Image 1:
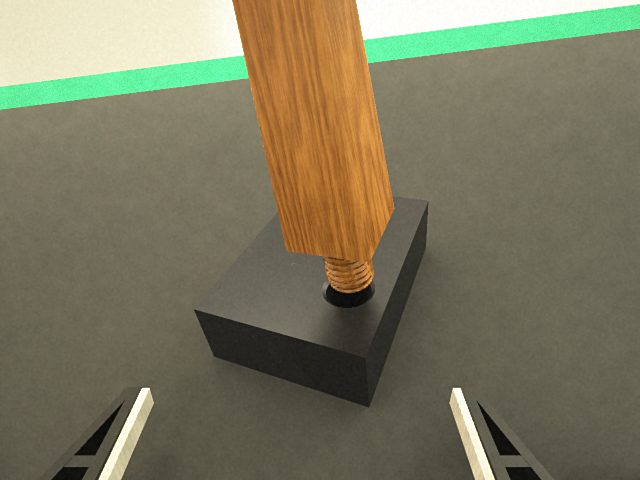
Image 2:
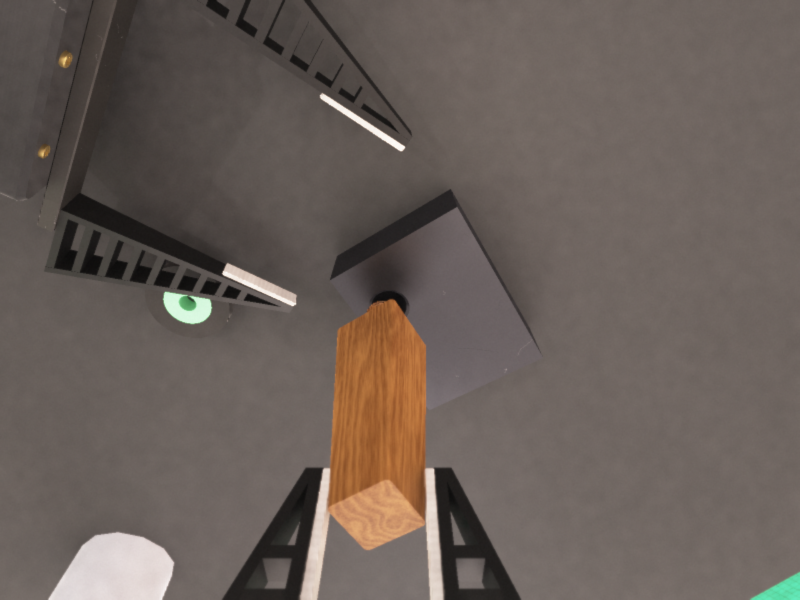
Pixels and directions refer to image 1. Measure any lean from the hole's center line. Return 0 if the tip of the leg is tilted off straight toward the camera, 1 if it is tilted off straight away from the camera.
1
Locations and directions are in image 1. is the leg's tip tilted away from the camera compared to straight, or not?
yes
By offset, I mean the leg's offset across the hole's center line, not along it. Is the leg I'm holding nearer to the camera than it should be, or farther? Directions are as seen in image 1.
It's nearer than it should be.
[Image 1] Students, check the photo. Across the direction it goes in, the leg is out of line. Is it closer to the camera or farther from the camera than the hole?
Closer
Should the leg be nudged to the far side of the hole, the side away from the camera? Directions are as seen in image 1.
Yes
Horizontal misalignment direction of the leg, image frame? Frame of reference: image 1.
right
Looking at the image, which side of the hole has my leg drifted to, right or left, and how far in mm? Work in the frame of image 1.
Right, 1.4 mm
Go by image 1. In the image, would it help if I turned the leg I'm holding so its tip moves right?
No
